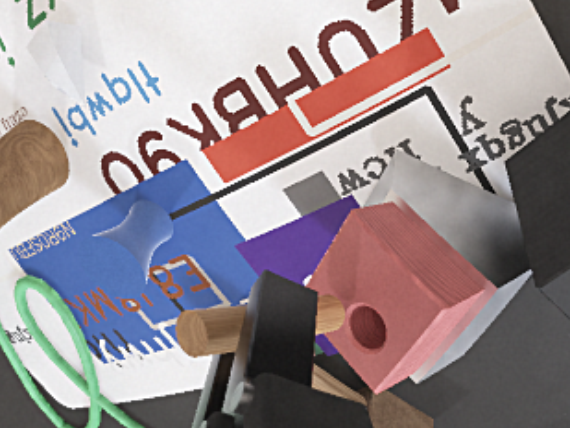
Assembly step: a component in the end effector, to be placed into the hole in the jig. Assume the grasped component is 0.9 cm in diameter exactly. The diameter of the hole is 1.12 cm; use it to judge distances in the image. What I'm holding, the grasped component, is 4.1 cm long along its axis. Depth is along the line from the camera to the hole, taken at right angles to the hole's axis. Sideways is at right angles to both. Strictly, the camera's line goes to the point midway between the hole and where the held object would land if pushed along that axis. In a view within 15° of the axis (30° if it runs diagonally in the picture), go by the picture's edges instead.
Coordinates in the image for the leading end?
(329, 312)
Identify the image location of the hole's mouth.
(364, 328)
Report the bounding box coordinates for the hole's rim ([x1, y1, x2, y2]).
[346, 306, 383, 350]
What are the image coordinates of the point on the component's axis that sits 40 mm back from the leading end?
(195, 333)
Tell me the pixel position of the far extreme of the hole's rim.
(349, 334)
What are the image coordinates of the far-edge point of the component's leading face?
(315, 317)
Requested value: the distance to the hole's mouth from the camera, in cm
13.5 cm
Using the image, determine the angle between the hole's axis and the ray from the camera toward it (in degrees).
46°
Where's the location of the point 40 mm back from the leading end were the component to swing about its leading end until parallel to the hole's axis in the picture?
(180, 355)
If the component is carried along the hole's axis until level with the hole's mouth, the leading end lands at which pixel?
(340, 308)
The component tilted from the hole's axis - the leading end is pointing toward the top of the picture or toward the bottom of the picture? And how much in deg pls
Down, 4°
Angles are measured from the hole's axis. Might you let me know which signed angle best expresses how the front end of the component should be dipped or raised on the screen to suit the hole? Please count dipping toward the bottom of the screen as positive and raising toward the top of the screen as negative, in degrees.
-4°
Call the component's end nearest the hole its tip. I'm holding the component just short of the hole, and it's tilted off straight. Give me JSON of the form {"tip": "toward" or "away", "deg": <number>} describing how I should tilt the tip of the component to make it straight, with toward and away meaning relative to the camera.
{"tip": "toward", "deg": 11}
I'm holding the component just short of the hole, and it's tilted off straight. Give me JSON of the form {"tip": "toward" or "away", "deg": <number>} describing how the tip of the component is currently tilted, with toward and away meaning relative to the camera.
{"tip": "away", "deg": 11}
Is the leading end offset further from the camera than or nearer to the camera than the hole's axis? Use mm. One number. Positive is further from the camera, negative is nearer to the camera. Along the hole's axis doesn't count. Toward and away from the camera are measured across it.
5.1
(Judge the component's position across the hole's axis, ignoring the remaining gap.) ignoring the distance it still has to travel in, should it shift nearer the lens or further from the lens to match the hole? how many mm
nearer the lens, 5.1 mm
